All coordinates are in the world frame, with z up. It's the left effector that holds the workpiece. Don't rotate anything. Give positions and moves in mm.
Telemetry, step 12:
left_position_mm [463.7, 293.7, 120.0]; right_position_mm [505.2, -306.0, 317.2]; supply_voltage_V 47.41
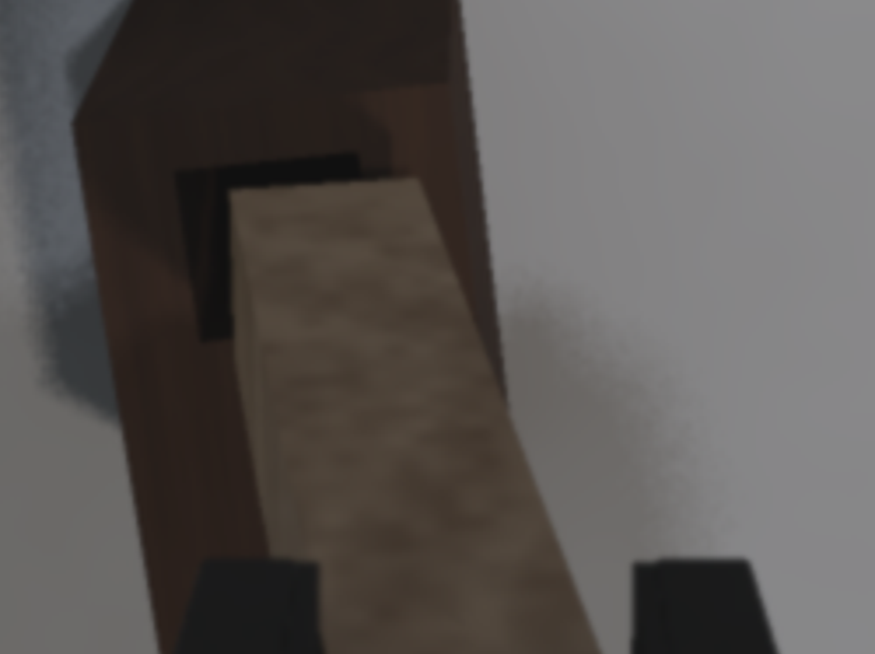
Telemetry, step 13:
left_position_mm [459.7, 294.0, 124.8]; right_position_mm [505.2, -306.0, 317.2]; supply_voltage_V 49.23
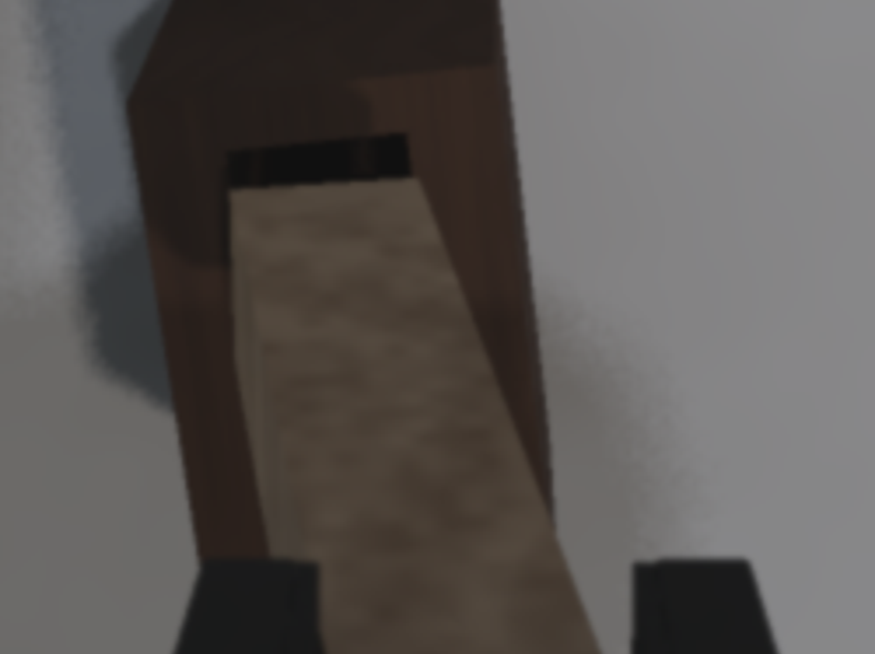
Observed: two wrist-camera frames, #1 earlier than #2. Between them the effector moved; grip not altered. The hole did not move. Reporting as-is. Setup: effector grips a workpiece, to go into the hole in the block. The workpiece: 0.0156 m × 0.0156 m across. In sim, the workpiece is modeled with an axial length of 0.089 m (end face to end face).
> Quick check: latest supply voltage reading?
49.23 V
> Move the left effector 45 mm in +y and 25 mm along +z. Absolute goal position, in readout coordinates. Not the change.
[459.7, 339.0, 149.8]
